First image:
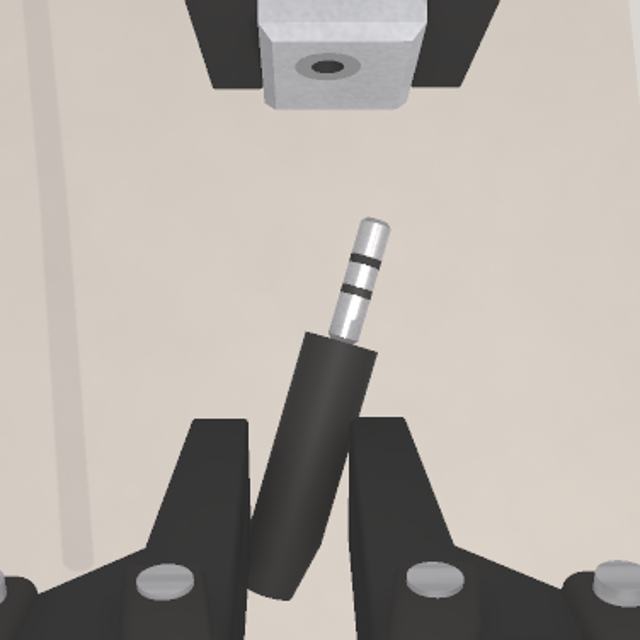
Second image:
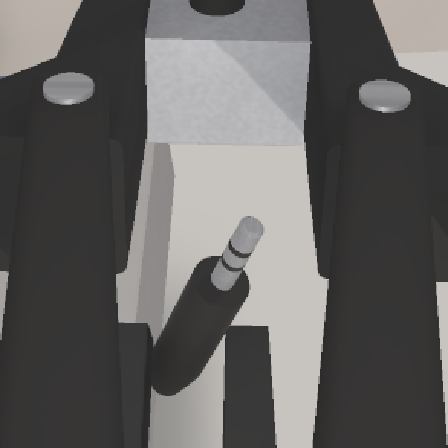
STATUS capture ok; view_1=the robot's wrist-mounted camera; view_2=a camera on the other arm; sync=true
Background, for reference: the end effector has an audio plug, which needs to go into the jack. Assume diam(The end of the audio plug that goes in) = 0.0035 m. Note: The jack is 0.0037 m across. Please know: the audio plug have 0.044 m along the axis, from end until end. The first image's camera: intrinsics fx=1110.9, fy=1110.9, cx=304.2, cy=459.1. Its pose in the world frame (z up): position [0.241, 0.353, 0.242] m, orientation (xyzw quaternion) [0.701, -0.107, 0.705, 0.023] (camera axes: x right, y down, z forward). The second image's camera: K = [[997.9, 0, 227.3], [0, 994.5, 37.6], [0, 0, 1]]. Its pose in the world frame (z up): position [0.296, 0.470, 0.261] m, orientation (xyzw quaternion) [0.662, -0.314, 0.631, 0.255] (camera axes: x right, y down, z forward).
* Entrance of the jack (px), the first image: [327, 66]
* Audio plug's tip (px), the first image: [377, 220]
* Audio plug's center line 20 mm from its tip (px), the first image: [326, 393]
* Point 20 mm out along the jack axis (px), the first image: [329, 240]
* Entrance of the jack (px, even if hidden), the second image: [215, 110]
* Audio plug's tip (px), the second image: [252, 225]
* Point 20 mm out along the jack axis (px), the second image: [213, 227]
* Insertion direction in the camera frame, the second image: [0.02, -0.83, -0.56]
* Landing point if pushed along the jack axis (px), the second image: [257, 118]
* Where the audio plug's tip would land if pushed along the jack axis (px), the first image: [375, 61]

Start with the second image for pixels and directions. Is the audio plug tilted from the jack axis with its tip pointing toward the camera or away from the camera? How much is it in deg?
9 deg toward

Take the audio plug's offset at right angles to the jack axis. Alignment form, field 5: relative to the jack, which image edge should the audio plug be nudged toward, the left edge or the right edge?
Left edge

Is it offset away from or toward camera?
Toward

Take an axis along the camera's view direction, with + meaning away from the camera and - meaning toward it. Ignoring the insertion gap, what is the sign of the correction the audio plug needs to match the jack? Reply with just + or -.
+

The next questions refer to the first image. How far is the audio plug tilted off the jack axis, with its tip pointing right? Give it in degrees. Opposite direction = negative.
17

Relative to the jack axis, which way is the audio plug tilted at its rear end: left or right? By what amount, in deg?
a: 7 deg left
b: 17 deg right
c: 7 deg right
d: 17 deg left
d
